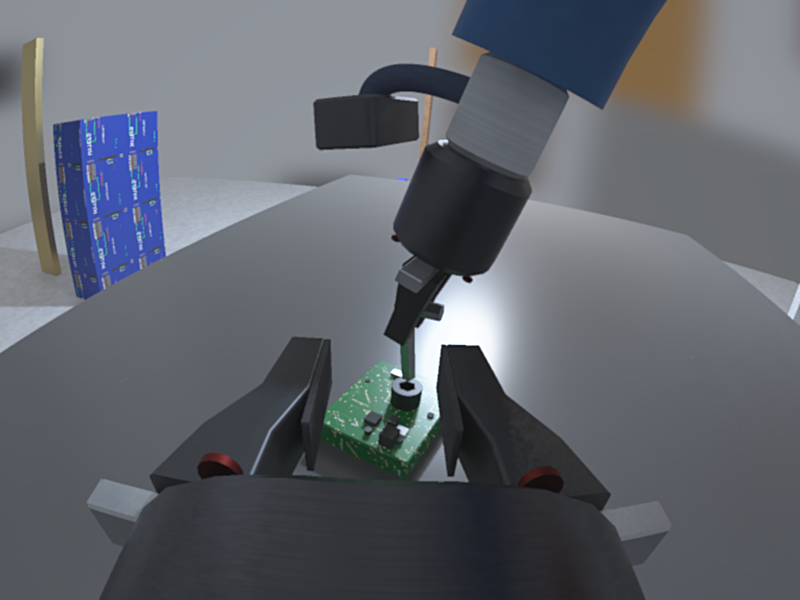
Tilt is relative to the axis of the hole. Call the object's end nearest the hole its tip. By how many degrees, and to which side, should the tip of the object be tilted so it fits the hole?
6° to the left
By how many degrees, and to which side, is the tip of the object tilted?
6° to the right
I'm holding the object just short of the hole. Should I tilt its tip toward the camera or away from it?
Toward the camera.
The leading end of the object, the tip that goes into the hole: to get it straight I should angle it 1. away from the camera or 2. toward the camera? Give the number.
2
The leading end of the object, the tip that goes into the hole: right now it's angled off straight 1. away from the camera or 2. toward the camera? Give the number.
1
